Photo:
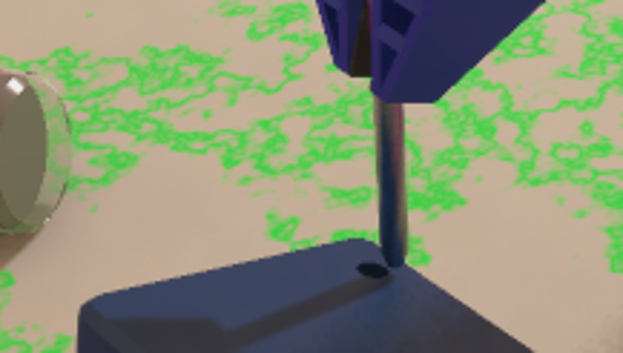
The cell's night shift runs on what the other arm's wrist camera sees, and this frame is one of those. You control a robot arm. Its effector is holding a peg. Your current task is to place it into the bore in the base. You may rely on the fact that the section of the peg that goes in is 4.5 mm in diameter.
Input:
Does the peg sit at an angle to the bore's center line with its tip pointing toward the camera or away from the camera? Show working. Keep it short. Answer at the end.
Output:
If it were straight, the peg would be seen about 63° from end-on
It's seen about 58° from end-on
Its rear end leans 63 - 58 = 5° toward the camera, so its tip points away from the camera
Answer: away
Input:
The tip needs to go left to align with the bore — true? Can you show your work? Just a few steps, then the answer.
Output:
Tip at (395, 264), bore at (372, 270)
Gap along the axis ≈ 1.5 mm
Pushed straight in, it lands at (393, 273)
Its miss has a component of 21.2 px right
Scale that way ≈ 6.57 px/mm
Offset = 21.2 / 6.57 = 3.2 mm
Answer: yes
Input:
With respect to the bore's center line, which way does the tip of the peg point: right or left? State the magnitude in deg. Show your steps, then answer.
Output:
Tip at (395, 264)
20 mm back along its center line: (390, 148)
If it were straight, that would be at (415, 144)
The difference has a component of 23.8 px left
At about 6.84 px/mm, that's 23.8 / 6.84 = 3.5 mm
Its rear end leans asin(3.5 / 20) = 10° that way, so its tip points right
Answer: 10° right
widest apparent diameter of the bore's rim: 33 px
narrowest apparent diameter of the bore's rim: 15 px
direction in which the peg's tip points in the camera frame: [-0.01, 0.83, 0.56]
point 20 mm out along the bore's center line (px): (391, 150)
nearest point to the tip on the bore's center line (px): (374, 261)
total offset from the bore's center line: 3.2 mm
